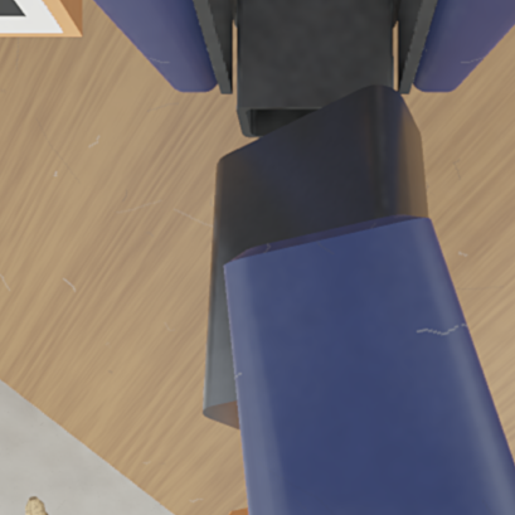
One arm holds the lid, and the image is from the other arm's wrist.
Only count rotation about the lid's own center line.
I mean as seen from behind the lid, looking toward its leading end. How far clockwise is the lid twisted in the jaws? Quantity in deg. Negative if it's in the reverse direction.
-29
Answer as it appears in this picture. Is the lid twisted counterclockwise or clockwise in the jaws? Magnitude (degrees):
counterclockwise, 29°
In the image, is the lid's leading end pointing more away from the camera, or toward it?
away
